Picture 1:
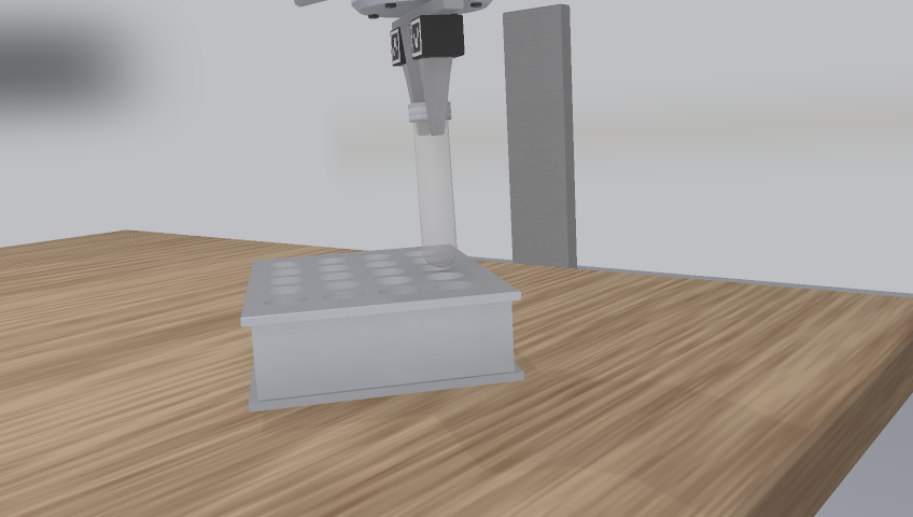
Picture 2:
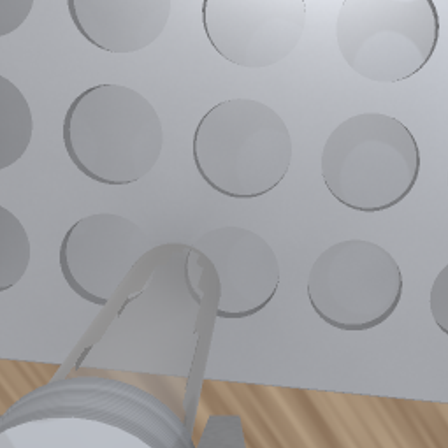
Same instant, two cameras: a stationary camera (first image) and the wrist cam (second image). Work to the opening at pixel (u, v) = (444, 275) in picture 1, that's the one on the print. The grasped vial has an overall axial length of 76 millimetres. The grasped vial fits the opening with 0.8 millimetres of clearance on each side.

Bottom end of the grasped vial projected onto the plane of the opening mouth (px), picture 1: (441, 270)
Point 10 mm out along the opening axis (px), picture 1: (443, 254)

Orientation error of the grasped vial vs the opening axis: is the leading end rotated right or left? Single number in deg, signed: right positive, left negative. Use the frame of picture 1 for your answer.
1
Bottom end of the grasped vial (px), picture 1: (440, 266)

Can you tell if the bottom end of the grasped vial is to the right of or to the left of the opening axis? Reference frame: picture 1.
Left

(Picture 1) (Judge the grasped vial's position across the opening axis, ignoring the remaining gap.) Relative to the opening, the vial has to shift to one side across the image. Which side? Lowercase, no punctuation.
right
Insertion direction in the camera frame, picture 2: [0.00, -0.22, 0.97]
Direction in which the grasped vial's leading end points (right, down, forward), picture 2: [-0.06, -0.23, 0.97]
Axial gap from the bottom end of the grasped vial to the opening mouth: 2 mm

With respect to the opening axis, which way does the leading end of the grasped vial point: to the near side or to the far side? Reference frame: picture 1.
Near side

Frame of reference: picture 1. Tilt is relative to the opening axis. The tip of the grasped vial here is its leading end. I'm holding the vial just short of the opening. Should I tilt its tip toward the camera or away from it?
Away from the camera.
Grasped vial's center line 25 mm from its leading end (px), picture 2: (160, 321)
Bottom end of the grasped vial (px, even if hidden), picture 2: (179, 277)
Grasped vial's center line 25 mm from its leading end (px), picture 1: (437, 213)
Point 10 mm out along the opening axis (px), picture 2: (91, 274)
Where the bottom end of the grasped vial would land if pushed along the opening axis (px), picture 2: (181, 274)

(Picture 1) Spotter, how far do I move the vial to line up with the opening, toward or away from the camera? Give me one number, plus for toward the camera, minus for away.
+14 mm
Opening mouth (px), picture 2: (107, 260)

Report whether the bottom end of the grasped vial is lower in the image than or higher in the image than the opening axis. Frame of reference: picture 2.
Lower

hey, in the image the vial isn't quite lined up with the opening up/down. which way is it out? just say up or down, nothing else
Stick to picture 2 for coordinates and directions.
down

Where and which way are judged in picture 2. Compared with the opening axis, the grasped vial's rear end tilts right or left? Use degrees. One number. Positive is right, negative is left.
4
